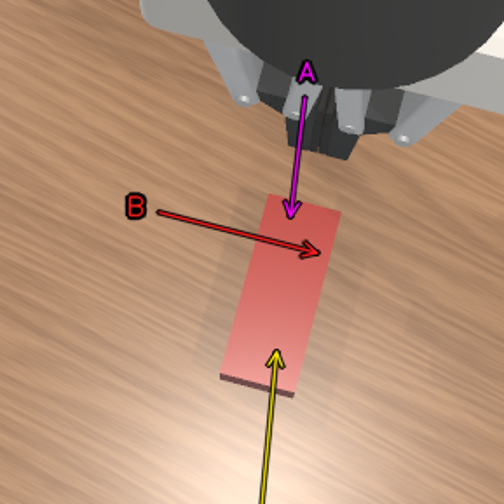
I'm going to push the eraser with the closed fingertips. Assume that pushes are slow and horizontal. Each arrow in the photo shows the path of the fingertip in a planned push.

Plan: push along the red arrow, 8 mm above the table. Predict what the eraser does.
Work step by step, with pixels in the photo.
The push goes from (158, 212) to (316, 252).
In the photo, it goes mostly right.
The center of mass is at (280, 295).
The push's line passes above the center of mass.
Pushing right, above the center of mass, turns it clockwise.
Answer: It slides, and turns clockwise by about 50° (seen from above).
